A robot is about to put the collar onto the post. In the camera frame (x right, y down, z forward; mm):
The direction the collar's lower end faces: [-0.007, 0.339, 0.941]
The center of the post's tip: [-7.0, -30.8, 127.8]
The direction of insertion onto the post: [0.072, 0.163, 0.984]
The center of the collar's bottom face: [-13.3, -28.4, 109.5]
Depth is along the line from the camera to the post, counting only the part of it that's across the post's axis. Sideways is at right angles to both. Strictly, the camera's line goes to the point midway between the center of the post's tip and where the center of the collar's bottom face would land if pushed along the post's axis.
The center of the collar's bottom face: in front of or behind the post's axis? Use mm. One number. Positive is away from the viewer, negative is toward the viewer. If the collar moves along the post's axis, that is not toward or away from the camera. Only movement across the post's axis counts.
-3.2

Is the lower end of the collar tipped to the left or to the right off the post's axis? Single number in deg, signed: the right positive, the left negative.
-8

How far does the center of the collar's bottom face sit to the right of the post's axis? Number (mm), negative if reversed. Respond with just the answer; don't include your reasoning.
-6.5

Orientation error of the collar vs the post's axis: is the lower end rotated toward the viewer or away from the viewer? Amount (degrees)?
8° toward
